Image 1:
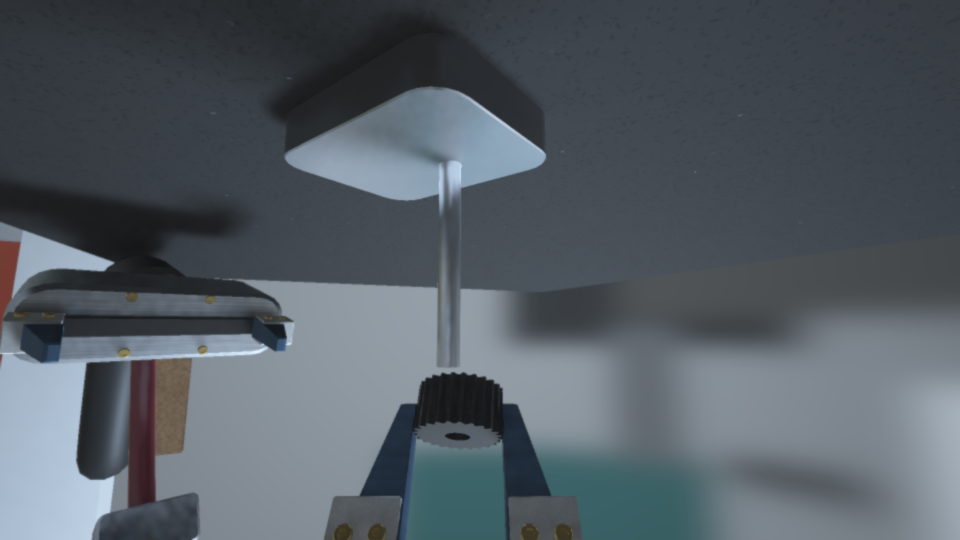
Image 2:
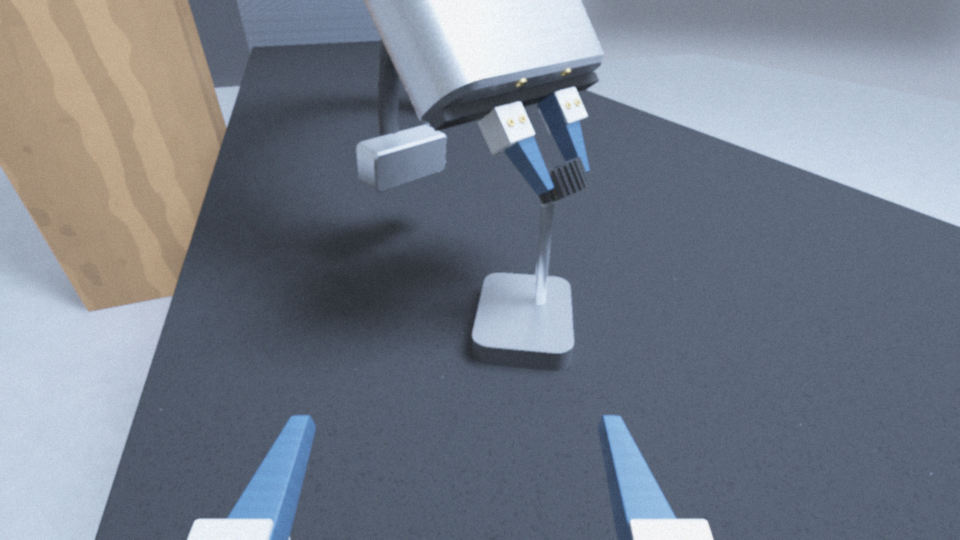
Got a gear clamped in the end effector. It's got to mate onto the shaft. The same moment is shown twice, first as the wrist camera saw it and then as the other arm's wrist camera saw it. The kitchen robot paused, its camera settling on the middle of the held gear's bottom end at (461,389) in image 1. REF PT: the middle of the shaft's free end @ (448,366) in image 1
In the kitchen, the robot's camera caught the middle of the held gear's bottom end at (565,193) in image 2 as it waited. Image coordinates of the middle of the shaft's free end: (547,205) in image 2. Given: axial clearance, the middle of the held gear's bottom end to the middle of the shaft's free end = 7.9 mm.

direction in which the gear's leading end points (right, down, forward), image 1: [0.05, -0.78, 0.63]
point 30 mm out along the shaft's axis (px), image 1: (447,473)
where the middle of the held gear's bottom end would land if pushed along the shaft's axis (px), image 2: (564,207)
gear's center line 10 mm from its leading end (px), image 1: (458,422)

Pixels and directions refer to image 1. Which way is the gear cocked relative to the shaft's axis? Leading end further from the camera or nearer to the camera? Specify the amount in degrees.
31° further

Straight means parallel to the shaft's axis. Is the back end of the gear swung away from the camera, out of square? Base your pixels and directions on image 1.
No

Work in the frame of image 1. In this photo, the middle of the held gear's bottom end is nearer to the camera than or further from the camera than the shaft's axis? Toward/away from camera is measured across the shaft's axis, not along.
further

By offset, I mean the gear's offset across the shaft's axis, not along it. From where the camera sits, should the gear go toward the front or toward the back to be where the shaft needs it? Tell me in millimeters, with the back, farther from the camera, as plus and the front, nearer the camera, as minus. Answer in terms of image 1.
-8 mm
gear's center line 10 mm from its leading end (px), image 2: (558,175)

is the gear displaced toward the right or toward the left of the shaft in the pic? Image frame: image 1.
toward the right
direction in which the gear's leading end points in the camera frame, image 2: [0.40, 0.89, 0.19]
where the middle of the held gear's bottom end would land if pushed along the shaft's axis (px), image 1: (461,364)
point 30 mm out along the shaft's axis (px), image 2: (552,149)
